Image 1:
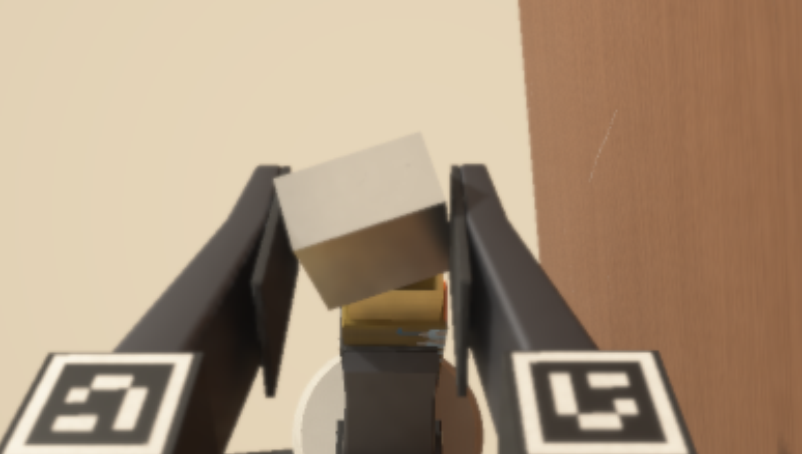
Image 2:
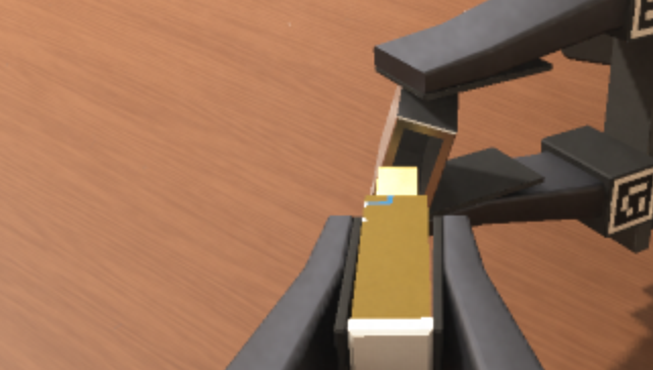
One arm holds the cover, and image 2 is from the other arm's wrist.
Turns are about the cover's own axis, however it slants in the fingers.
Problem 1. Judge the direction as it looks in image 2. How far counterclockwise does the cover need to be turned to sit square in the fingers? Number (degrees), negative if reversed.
17
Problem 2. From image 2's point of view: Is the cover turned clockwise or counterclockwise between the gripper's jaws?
Clockwise
